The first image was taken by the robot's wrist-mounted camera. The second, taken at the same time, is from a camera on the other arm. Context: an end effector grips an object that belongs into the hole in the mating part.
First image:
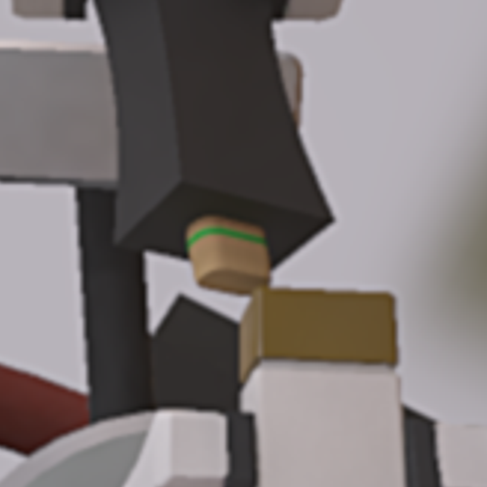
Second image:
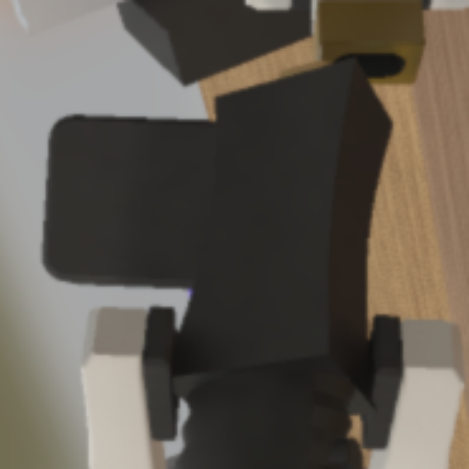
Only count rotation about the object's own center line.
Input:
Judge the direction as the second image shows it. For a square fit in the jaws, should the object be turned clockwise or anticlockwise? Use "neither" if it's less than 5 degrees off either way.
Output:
Clockwise
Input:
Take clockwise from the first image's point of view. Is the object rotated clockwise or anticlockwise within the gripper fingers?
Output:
Clockwise
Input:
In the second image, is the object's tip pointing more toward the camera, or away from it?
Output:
Away
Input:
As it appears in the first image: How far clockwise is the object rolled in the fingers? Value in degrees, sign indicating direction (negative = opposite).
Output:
28.0
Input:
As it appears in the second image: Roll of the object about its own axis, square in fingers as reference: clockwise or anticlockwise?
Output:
Anticlockwise
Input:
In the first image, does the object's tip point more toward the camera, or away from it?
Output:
Toward
